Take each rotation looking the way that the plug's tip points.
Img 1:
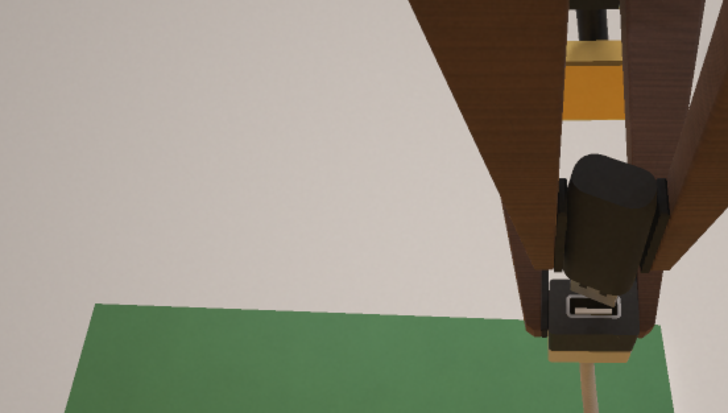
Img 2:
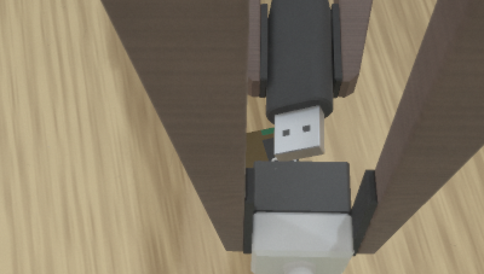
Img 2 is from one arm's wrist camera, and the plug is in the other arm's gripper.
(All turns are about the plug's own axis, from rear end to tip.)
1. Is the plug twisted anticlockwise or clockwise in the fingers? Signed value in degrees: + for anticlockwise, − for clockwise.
-24
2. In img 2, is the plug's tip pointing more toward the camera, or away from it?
toward
